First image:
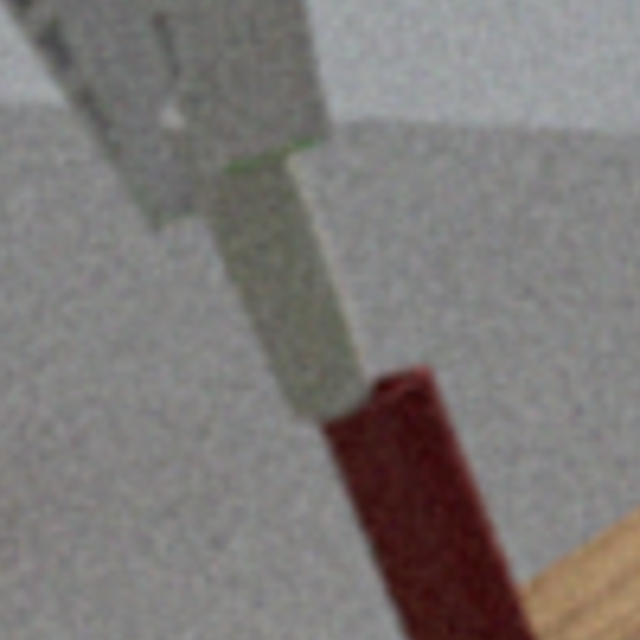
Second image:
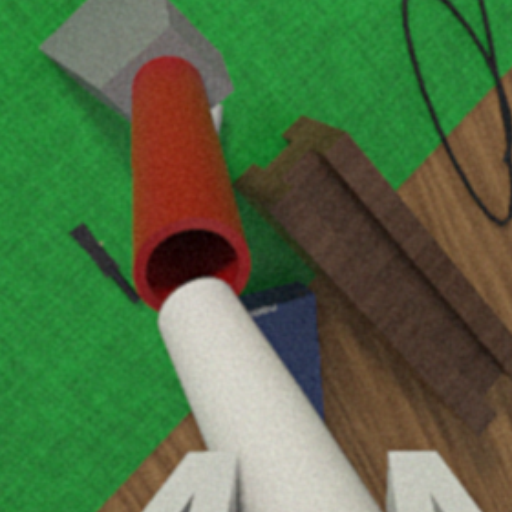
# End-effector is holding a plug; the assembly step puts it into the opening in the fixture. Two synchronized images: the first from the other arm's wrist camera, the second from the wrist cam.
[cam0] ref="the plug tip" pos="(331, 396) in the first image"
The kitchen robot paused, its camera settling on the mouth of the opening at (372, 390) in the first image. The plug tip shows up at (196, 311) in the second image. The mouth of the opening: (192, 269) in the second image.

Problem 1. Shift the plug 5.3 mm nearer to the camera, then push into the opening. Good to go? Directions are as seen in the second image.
Not yet. Tilt the plug's rear end 15° to the left and 8° nearer to the camera, pivoting on its leading end. Then make that move, and guide it straight in.
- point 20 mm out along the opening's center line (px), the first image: (309, 234)
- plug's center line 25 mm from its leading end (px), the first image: (258, 212)
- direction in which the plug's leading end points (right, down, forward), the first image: [0.27, 0.85, 0.45]
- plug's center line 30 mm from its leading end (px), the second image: (300, 502)
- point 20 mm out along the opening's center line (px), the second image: (206, 372)
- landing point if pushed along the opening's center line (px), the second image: (195, 303)
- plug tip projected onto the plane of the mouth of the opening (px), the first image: (336, 409)
